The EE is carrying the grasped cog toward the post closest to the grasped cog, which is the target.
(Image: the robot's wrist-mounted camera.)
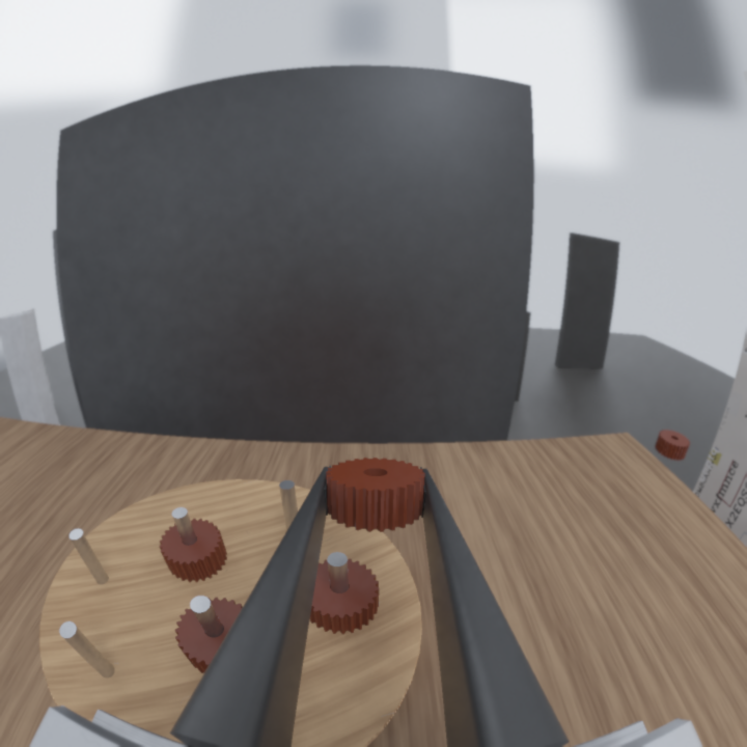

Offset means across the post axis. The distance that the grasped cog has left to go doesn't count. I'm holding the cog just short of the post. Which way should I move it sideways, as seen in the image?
Left.
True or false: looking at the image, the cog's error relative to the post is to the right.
True
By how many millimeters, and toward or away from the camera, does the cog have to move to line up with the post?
1 mm toward the camera.
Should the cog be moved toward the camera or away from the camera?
toward the camera
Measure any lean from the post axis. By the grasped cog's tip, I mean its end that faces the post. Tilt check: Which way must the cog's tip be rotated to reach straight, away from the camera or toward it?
The tip must be rotated 15.6° away from the camera.
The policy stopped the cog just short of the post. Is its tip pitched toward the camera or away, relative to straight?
Its tip is pitched toward the camera.
